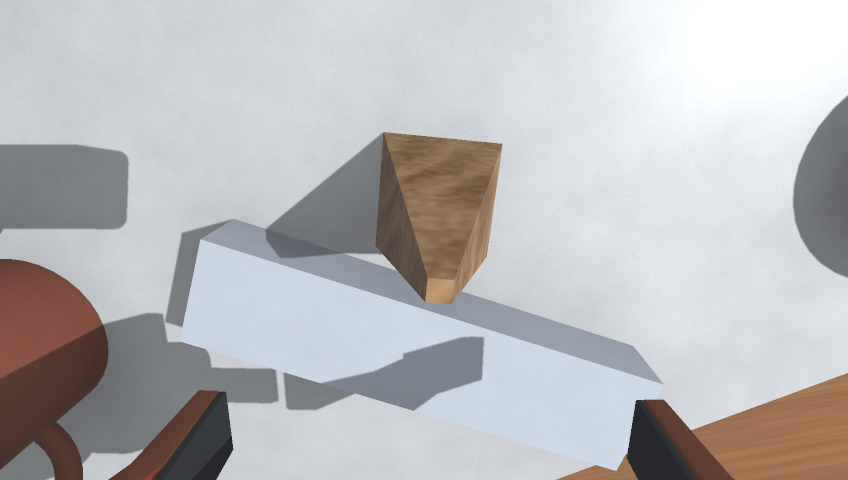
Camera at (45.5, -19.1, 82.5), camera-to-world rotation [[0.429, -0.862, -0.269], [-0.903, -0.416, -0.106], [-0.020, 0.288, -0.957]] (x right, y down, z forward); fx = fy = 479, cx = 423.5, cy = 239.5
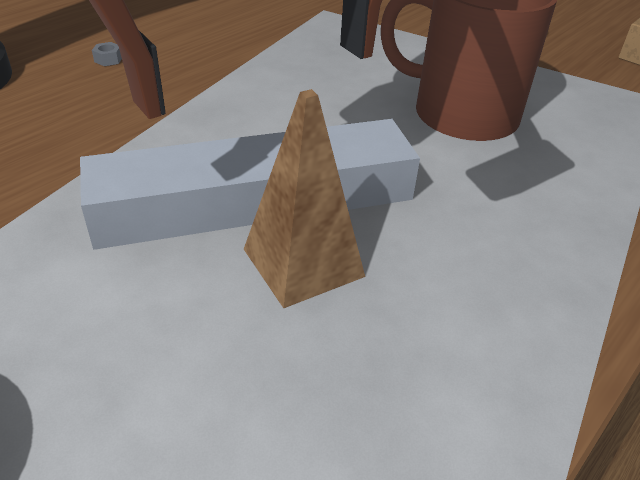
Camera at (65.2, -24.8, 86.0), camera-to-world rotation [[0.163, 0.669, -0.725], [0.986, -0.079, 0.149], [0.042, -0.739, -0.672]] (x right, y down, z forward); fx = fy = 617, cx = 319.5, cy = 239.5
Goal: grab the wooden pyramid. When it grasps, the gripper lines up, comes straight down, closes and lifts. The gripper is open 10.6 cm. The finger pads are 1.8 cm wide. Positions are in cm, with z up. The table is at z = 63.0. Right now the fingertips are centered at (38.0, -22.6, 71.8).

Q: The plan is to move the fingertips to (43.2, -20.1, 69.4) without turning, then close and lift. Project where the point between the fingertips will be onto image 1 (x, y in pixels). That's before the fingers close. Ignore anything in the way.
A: (431, 190)

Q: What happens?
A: It's held firmly, and lifts cleanly.

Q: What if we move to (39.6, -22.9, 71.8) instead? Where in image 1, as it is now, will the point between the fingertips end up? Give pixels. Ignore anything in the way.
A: (468, 380)

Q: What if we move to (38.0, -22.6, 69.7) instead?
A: (431, 381)
